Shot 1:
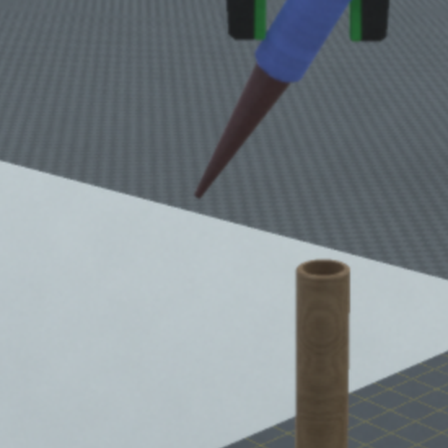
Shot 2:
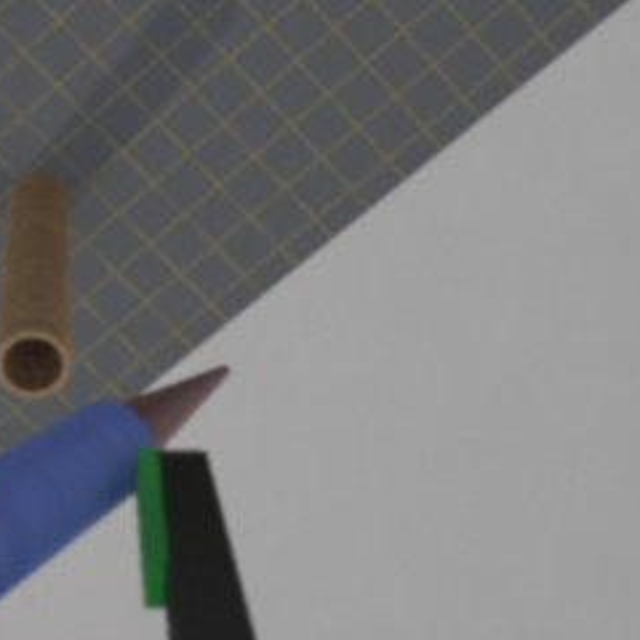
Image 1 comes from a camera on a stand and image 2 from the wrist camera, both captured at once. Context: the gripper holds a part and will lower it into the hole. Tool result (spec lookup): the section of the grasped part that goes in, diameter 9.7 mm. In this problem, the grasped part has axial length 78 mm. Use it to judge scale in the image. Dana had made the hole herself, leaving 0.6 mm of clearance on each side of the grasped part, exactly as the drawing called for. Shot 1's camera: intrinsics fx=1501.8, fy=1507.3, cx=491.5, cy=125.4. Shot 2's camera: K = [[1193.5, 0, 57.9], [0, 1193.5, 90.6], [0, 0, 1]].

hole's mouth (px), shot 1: (323, 267)
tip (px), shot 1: (197, 195)
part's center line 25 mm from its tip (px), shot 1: (245, 118)
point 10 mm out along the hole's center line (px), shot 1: (323, 231)
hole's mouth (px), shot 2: (32, 365)
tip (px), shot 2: (224, 370)
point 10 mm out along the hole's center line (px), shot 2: (31, 395)
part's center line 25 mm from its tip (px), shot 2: (161, 413)
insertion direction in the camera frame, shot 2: [0.00, -0.31, 0.95]
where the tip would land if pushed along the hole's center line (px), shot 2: (206, 300)
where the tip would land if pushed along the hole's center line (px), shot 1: (198, 287)

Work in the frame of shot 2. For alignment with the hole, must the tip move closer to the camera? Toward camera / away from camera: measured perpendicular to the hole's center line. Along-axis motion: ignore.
no

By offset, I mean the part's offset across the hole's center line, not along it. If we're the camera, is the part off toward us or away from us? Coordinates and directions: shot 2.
toward us

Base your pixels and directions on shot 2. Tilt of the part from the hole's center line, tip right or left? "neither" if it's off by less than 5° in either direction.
right

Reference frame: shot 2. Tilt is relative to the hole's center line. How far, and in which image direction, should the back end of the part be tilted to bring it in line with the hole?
27° to the right

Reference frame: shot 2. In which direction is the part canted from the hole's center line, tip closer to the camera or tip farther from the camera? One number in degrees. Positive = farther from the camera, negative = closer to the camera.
19

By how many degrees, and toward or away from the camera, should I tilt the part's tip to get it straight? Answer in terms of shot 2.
19 degrees, toward the camera.

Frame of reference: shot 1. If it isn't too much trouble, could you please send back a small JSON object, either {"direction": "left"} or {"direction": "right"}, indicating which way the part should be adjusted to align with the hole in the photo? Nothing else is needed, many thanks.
{"direction": "right"}

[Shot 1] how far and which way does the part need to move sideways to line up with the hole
31.1 mm right
